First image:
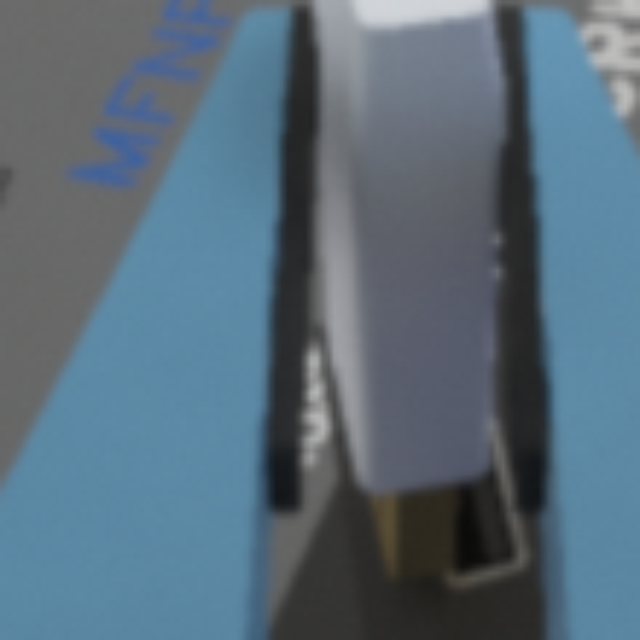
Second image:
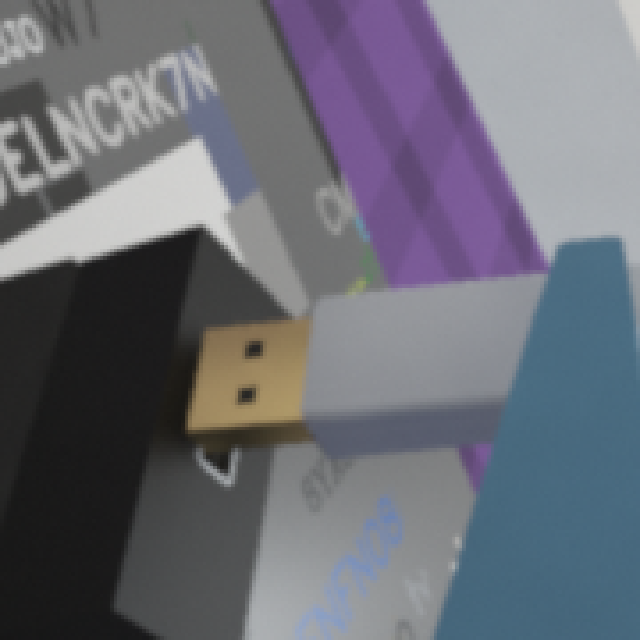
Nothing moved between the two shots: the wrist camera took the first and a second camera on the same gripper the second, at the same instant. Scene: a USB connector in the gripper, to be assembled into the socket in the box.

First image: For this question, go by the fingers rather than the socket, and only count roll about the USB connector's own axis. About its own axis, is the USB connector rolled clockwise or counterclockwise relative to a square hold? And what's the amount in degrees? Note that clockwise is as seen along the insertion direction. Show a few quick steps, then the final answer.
Across its tip, its midline runs from x=374, y=512 to x=436, y=501
Square in the fingers, that would run from x=374, y=506 to x=437, y=506
So it's rolled about 11° counterclockwise
=> 11 deg counterclockwise

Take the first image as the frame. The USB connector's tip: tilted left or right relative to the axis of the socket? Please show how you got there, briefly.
Tip at x=405, y=506
30 mm back along its center line: x=405, y=222
If it were straight, that would be at x=293, y=245
The difference has a component of 112.3 px right
At about 16.22 px/mm, that's 112.3 / 16.22 = 6.9 mm
Its rear end leans asin(6.9 / 30) = 13° that way, so its tip points left
=> Left

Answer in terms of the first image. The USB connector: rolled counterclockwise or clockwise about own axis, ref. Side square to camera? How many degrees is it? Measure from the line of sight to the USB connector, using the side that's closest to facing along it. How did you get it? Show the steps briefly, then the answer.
Across its tip, its midline runs from x=374, y=512 to x=436, y=501
Square to the camera, that would run from x=374, y=506 to x=437, y=506
So it's rolled about 11° counterclockwise
=> 11 deg counterclockwise

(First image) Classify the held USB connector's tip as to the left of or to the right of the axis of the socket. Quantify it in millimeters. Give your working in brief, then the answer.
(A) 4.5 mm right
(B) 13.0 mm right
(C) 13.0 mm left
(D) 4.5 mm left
Tip at x=405, y=506, socket at x=471, y=497
Gap along the axis ≈ 0.7 mm
Pushed straight in, it lands at x=408, y=511
Its miss has a component of 63.9 px left
Scale that way ≈ 14.06 px/mm
Offset = 63.9 / 14.06 = 4.5 mm
=> D
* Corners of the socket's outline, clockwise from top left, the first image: x=425, y=436, x=487, y=419, x=520, y=562, x=453, y=580
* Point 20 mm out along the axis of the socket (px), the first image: x=406, y=331
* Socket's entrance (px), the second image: x=224, y=417
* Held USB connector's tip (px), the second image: x=203, y=390
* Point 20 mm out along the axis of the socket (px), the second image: x=398, y=372
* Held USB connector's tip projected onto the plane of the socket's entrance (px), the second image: x=197, y=391
